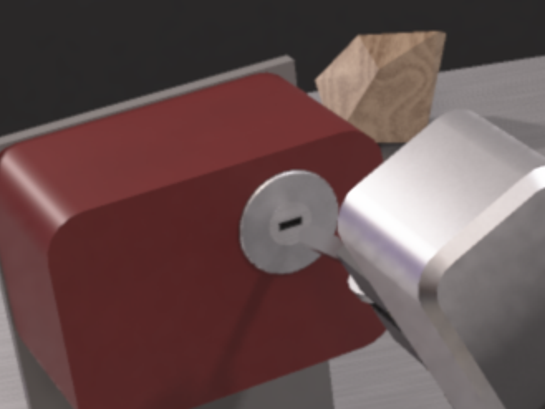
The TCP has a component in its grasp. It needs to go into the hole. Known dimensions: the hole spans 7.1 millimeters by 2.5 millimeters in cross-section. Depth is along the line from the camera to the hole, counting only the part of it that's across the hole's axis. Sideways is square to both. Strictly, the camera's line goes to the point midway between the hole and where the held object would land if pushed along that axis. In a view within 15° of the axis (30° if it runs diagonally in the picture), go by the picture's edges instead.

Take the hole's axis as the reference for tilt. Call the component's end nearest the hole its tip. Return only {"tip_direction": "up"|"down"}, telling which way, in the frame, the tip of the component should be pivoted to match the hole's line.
{"tip_direction": "up"}
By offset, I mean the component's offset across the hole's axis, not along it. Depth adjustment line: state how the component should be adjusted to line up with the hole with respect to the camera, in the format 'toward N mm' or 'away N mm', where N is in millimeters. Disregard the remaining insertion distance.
toward 1.5 mm
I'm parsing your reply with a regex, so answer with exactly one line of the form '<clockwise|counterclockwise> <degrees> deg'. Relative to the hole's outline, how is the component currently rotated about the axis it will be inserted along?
counterclockwise 25 deg
